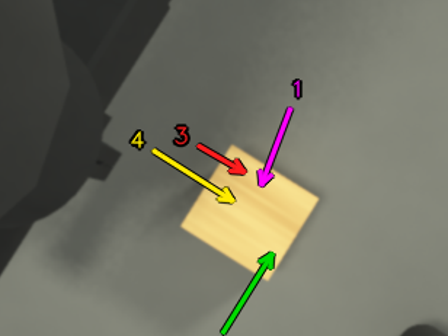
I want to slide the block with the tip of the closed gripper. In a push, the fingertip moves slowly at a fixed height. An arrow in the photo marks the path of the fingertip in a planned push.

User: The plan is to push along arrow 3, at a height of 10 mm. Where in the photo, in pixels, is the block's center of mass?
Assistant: (251, 213)

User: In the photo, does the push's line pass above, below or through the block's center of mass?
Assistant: Above it

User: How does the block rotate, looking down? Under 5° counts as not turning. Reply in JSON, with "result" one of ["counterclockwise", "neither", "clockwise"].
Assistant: {"result": "clockwise"}
